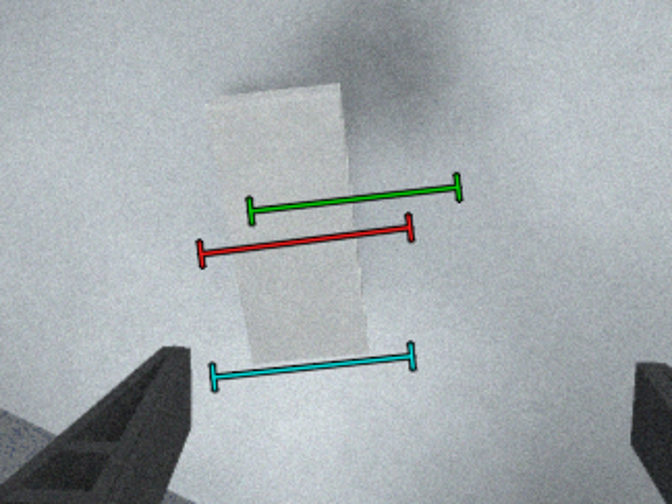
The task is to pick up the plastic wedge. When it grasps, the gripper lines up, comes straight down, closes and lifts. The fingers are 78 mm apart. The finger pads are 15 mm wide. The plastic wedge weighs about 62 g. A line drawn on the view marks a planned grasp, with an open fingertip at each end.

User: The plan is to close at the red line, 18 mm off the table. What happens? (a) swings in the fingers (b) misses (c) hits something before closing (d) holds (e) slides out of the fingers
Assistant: b
